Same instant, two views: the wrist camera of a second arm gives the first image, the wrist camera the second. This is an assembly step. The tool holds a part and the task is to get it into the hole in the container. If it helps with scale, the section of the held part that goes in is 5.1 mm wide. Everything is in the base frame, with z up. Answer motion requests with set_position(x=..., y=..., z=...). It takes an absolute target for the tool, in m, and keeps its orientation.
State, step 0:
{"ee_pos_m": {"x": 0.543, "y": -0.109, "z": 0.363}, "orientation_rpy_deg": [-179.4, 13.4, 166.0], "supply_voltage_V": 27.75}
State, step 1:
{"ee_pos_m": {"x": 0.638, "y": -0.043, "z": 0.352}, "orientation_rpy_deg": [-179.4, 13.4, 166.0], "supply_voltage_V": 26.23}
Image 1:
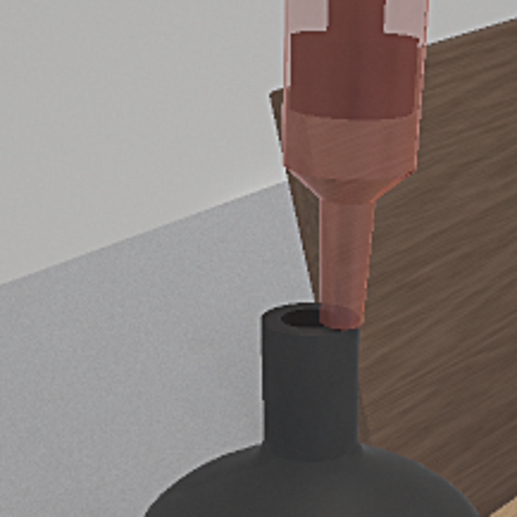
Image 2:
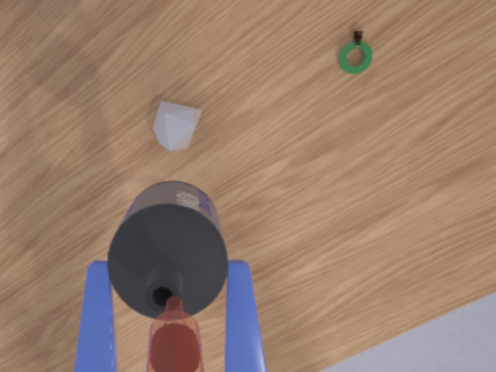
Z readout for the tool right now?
0.352 m
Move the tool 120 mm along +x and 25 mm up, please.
set_position(x=0.758, y=-0.043, z=0.377)
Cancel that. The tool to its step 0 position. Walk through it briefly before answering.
Now at {"x": 0.638, "y": -0.043, "z": 0.352}
Move by {"x": -0.095, "y": -0.066, "z": 0.011}
x: 0.638 - 0.095 = 0.543
y: -0.043 - 0.066 = -0.109
z: 0.352 + 0.011 = 0.363
Answer: set_position(x=0.543, y=-0.109, z=0.363)
